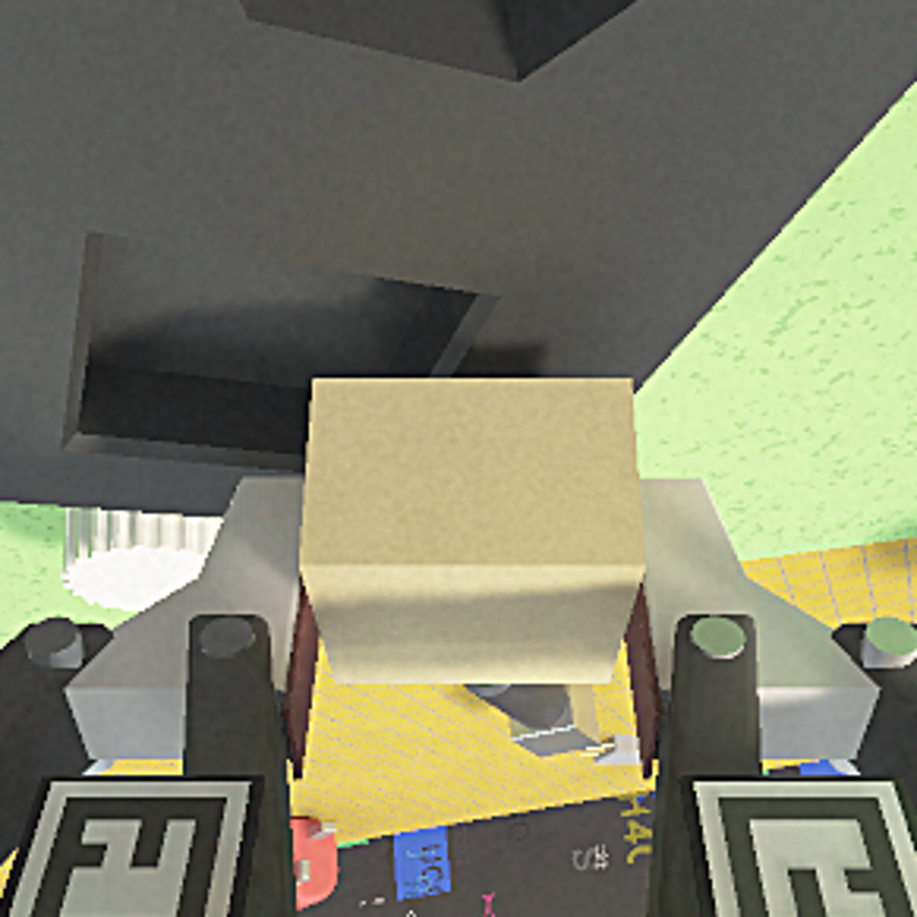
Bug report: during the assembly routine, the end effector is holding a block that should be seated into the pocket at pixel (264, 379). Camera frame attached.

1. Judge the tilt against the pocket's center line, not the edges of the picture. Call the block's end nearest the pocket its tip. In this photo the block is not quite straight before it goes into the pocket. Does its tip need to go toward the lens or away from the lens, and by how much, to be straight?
Toward the lens, 2°

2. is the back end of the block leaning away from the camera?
no

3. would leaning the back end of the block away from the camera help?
yes

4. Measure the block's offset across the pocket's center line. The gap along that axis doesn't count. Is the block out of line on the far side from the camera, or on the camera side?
On the far side from the camera, 7.6 mm.

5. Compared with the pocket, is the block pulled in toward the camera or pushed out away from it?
Pushed out

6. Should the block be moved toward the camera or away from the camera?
toward the camera

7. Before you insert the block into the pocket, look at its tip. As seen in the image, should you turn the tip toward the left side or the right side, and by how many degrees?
The left side, 5 degrees

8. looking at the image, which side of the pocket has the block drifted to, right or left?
right

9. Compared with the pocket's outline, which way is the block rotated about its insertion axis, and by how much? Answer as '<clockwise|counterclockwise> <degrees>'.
counterclockwise 21
